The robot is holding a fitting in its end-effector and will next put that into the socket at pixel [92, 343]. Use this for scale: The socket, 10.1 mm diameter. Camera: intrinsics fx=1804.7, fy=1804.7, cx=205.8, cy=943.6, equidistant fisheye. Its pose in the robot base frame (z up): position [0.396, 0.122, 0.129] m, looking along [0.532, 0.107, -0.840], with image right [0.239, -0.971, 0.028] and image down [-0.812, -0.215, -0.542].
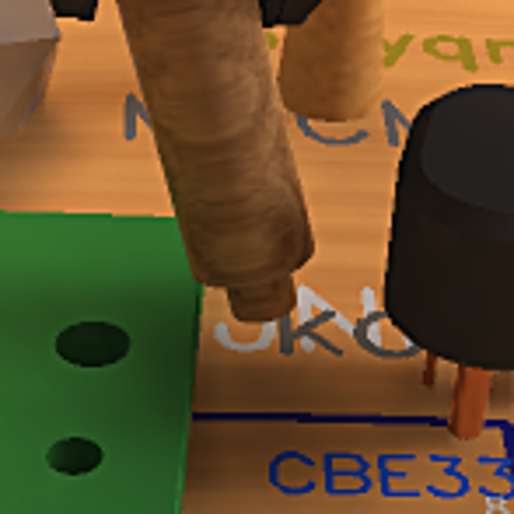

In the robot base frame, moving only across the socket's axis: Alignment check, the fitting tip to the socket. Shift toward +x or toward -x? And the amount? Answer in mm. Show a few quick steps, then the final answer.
Move to the right ≈ -22.9 mm, along [0.24, -0.97, 0.00]
Move away from the viewer ≈ -6.1 mm, along [0.97, 0.24, 0.00]
x: -22.9 × 0.24 + -6.1 × 0.97 = -11.4 mm
Answer: 11.4 mm -x

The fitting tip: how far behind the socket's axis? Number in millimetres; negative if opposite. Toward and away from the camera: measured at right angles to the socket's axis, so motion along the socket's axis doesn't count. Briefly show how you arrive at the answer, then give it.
Tip at (265, 307), socket at (92, 343)
Gap along the axis ≈ 2.1 mm
Pushed straight in, it lands at (264, 320)
Its miss has a component of 27.3 px away from the viewer
Scale that way ≈ 4.49 px/mm
Offset = 27.3 / 4.49 = 6.1 mm
Answer: 6.1

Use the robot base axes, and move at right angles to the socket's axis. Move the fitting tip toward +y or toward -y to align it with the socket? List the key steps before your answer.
Move to the right ≈ -22.9 mm, along [0.24, -0.97, 0.00]
Move away from the viewer ≈ -6.1 mm, along [0.97, 0.24, 0.00]
y: -22.9 × -0.97 + -6.1 × 0.24 = 20.7 mm
Answer: +y

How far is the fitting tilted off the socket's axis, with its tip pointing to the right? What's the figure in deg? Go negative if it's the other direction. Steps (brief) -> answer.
Tip at (265, 307)
30 mm back along its center line: (214, 108)
If it were straight, that would be at (277, 120)
The difference has a component of 61.4 px to the left
At about 8.02 px/mm, that's 61.4 / 8.02 = 7.7 mm
Its back end leans asin(7.7 / 30) = 15° that way, so its tip points to the right
Answer: 15

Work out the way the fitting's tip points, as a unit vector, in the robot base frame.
[-0.09, -0.29, -0.95]

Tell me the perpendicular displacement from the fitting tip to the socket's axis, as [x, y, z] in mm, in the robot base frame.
[-11.3, 20.8, 0.0]

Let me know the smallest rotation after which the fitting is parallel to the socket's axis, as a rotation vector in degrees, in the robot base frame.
[17, -5, 0]

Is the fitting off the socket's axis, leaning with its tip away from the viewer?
no
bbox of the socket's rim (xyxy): [54, 321, 131, 367]
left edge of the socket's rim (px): (54, 343)
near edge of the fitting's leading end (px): (264, 322)
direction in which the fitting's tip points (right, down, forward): [0.23, 0.65, 0.72]
